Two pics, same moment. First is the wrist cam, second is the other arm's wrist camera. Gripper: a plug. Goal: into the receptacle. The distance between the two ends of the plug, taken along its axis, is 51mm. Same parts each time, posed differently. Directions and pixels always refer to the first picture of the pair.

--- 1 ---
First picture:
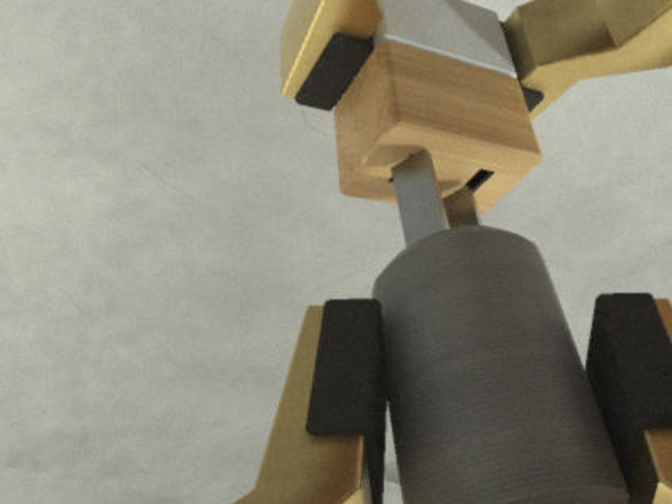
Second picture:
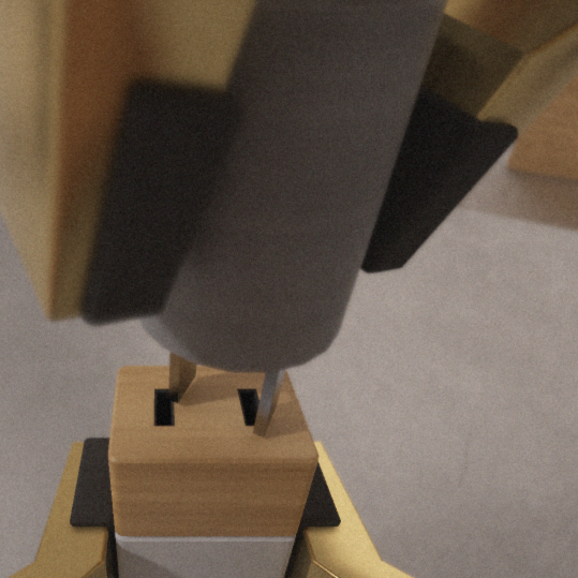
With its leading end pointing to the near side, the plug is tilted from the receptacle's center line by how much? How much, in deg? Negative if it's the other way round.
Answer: -4.1
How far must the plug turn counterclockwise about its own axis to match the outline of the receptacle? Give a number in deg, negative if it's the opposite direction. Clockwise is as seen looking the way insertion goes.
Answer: 27.8
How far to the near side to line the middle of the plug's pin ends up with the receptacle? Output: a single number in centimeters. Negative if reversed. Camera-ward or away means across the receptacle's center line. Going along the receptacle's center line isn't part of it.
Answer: -0.14
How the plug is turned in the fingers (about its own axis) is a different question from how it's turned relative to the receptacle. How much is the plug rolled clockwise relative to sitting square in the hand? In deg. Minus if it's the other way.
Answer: -32.2
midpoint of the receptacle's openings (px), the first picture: (442, 176)
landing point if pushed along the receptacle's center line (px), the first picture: (431, 173)

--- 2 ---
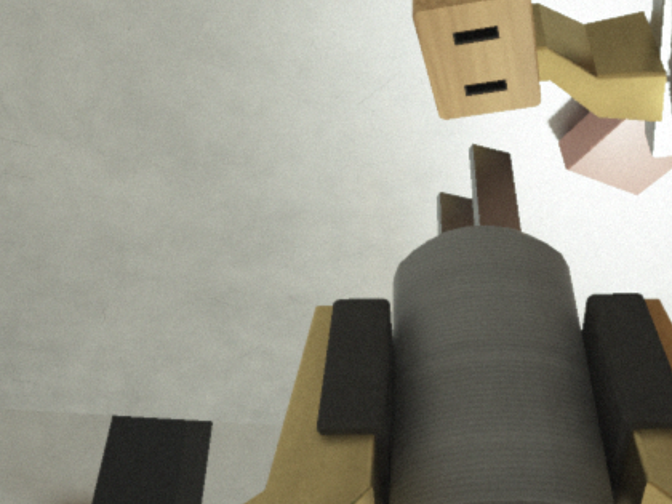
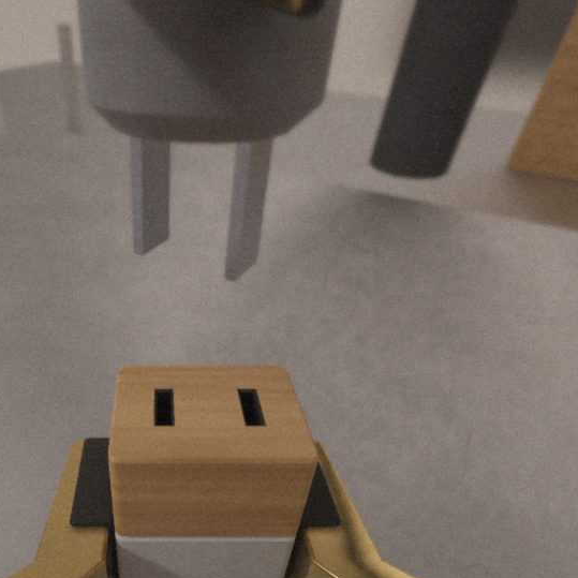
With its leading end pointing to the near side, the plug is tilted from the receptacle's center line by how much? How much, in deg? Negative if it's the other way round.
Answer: 0.0
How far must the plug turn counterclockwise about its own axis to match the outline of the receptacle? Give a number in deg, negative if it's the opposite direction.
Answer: 32.6
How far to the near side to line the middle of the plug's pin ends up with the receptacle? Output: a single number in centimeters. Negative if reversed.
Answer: 0.30
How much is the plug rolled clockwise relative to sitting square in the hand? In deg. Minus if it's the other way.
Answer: 22.2
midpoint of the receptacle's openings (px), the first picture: (481, 62)
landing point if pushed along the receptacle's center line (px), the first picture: (464, 76)

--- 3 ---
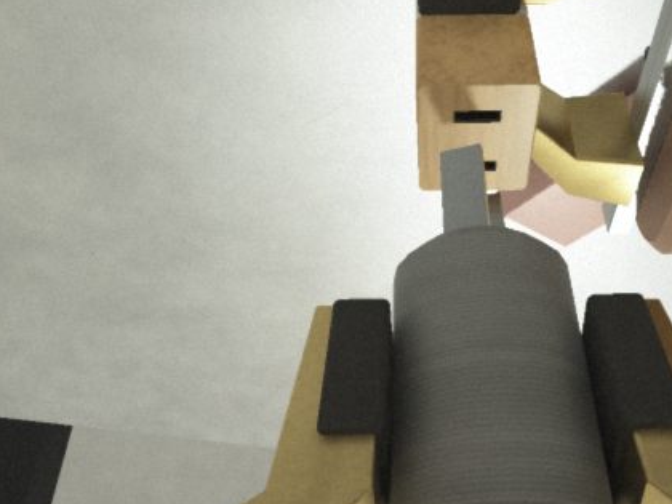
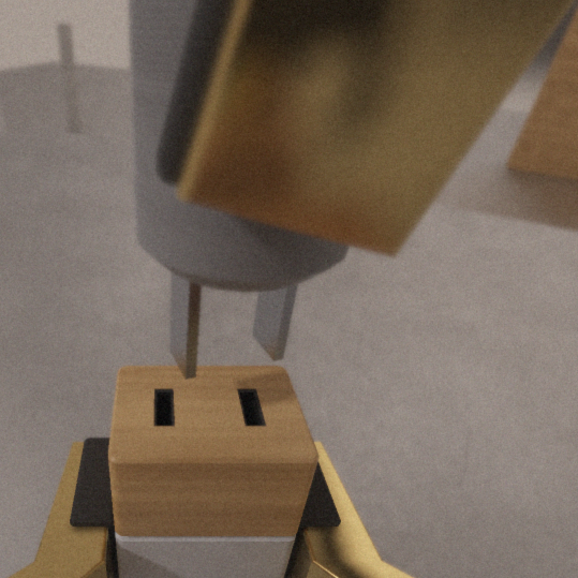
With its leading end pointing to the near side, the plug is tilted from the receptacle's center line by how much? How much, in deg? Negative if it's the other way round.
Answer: 0.1
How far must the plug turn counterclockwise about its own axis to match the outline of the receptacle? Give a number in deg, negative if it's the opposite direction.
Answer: -17.0
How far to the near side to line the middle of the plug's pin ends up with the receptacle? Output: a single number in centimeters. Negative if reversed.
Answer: -0.22
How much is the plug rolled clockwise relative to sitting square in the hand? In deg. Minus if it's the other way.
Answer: -17.0
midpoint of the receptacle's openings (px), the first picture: (475, 142)
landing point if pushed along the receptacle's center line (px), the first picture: (469, 134)

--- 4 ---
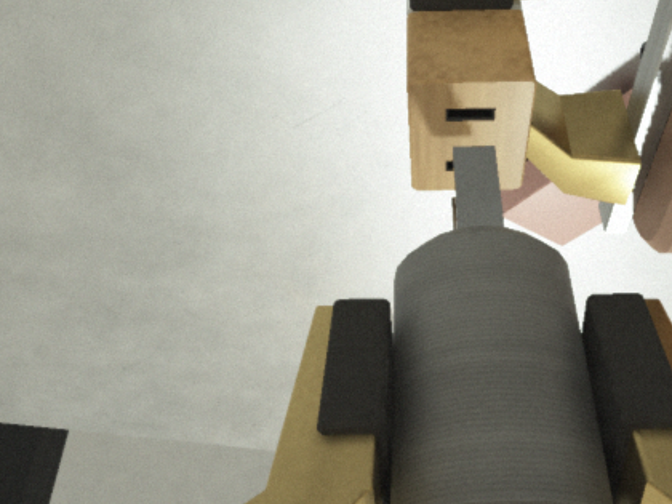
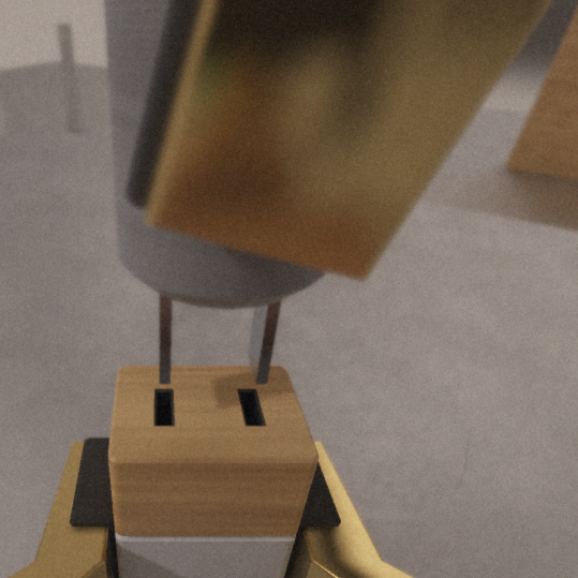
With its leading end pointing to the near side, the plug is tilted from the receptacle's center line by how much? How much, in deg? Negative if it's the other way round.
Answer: 0.0
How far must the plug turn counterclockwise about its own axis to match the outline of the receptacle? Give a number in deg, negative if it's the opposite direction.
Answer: 0.0
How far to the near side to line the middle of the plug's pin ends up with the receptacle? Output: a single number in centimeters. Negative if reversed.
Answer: 0.00
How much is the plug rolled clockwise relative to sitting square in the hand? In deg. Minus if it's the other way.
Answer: 0.0
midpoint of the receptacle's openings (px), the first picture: (469, 141)
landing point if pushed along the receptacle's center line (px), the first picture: (469, 141)
